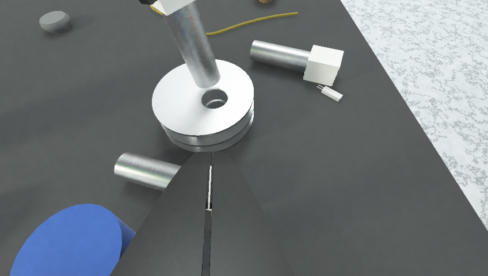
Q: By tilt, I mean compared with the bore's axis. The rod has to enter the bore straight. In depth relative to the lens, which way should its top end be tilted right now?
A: Toward the lens
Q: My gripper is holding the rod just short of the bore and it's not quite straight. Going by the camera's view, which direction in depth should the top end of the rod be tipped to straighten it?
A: Toward the camera
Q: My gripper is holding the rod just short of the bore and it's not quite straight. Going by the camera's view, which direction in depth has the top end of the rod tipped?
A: Away from the camera
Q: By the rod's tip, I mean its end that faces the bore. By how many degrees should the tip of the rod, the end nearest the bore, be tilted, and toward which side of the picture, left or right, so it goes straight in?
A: 8° to the left
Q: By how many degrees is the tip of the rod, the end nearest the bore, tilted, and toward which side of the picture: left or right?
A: 8° to the right
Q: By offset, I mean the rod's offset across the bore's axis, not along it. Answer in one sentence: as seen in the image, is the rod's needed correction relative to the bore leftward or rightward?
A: Its needed correction is rightward.
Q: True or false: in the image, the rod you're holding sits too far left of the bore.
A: True
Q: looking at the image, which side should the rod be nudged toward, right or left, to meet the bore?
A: right
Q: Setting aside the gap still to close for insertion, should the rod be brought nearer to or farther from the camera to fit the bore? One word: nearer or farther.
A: nearer
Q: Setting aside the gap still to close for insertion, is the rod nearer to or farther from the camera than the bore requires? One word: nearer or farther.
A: farther
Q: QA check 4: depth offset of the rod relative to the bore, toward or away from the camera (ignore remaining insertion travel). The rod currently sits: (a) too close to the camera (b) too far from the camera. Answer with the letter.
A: b
